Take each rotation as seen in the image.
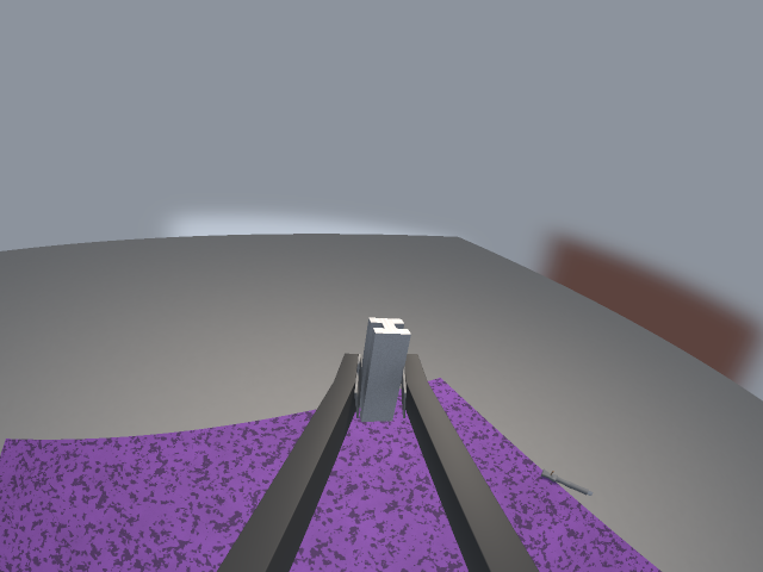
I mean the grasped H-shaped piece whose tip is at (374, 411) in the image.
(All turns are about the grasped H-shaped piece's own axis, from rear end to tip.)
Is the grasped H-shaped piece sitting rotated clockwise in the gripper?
No
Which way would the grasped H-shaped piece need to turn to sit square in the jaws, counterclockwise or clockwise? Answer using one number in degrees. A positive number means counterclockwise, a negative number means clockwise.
-13
